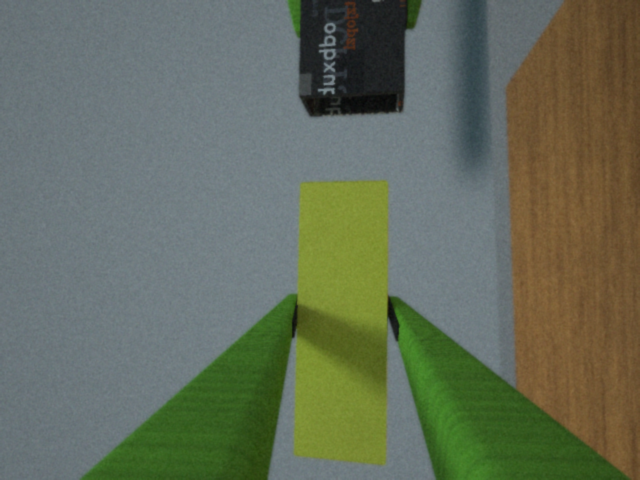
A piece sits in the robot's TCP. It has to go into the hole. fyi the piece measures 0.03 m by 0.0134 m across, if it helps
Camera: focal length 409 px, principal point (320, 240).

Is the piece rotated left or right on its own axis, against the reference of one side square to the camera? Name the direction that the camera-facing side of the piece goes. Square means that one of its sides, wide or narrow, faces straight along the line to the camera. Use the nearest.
Left
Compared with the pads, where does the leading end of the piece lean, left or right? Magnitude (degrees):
0°
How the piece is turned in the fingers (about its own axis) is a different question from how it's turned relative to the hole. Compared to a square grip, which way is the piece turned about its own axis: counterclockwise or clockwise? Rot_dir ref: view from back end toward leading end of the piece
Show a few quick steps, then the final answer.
Across its leading end, its midline runs from (306, 185) to (386, 183)
Square in the fingers, that would run from (305, 184) to (385, 185)
So it's rolled about 9° counterclockwise
So: Counterclockwise
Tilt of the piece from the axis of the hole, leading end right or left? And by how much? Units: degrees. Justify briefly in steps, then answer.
Leading end at (345, 184)
50 mm back along its center line: (343, 327)
If it were straight, that would be at (343, 327)
The difference has a component of 0.0 px right
At about 2.89 px/mm, that's 0.0 / 2.89 = 0.0 mm
Its back end leans asin(0.0 / 50) = 0° that way
So: 0°
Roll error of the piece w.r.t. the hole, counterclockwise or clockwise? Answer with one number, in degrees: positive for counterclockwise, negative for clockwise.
1
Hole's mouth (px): (353, 105)
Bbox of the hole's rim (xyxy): [307, 94, 397, 114]
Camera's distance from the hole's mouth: 15.5 cm
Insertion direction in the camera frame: [0.02, -1.00, 0.08]
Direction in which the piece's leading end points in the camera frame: [0.02, -1.00, 0.08]
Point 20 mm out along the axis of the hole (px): (352, 160)
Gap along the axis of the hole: 28.9 mm
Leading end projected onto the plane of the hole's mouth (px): (346, 105)
